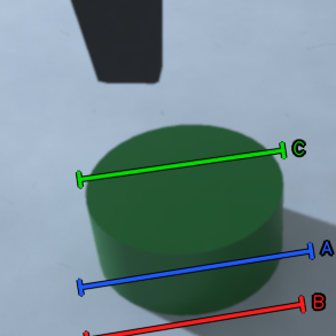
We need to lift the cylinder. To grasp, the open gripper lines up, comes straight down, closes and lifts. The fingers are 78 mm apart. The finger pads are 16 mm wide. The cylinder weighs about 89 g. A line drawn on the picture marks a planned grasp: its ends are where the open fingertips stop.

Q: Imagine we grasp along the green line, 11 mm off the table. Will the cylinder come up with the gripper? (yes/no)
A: no
